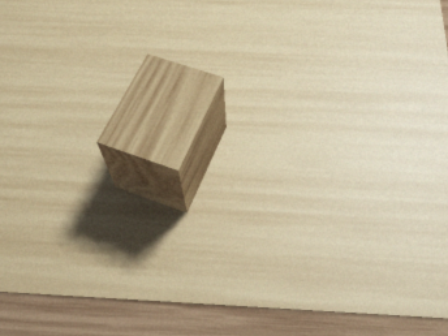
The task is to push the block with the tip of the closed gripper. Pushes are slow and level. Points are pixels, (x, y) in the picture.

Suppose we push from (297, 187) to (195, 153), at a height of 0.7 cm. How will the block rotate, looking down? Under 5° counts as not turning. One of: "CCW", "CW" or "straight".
straight
